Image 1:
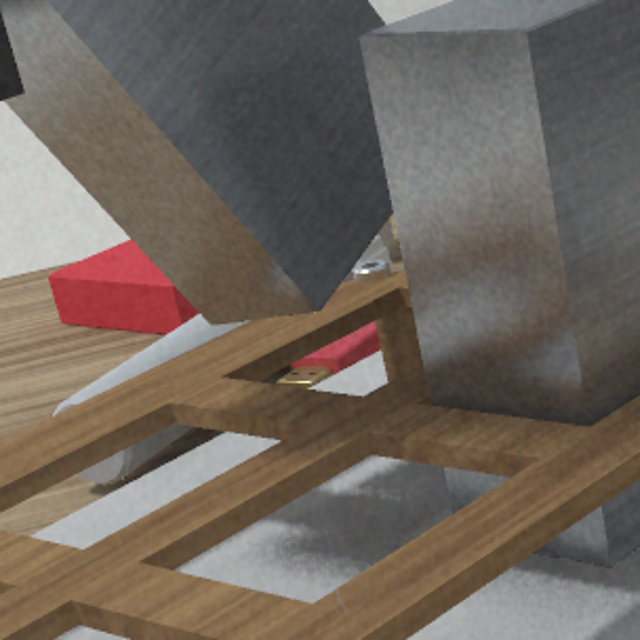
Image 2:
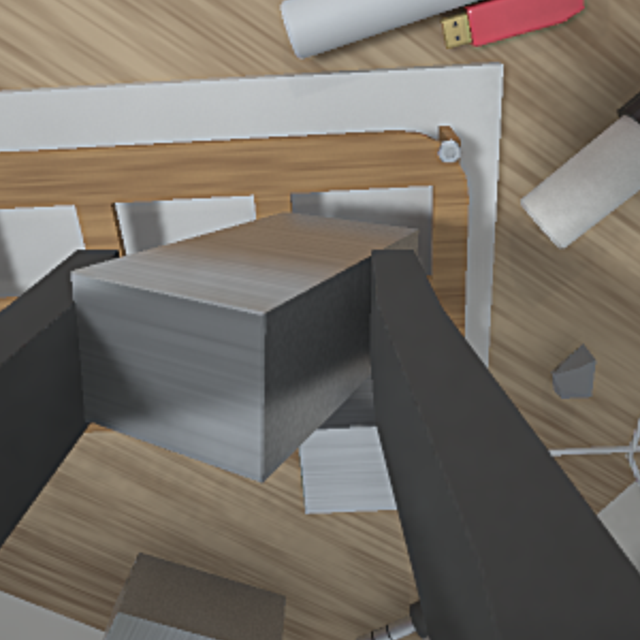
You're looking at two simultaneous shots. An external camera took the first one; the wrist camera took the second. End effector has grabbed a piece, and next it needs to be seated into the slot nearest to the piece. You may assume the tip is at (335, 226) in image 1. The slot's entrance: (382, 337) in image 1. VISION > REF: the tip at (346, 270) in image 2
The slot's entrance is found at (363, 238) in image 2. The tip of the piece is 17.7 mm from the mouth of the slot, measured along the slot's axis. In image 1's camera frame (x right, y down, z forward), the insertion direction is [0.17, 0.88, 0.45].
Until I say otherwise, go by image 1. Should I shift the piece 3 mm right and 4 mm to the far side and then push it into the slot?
No. Swing the piece's back end 26.8 deg right and 9.0 deg to the far side, pivoting on its tip. Turn it 3.1 deg counterclockwise, as seen from its back end. Then make that move, and guide it straight in.
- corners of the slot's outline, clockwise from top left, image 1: (220, 377), (399, 287), (540, 299), (362, 396)
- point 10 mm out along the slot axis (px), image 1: (368, 269)
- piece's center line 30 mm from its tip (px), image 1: (188, 50)
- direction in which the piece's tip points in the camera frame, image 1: [0.57, 0.62, 0.54]
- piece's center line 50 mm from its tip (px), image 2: (222, 338)
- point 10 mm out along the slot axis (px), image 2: (365, 253)
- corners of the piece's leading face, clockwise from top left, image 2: (285, 211), (419, 229), (411, 333), (283, 306)
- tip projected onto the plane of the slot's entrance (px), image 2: (345, 241)
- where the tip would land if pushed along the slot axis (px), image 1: (361, 350)
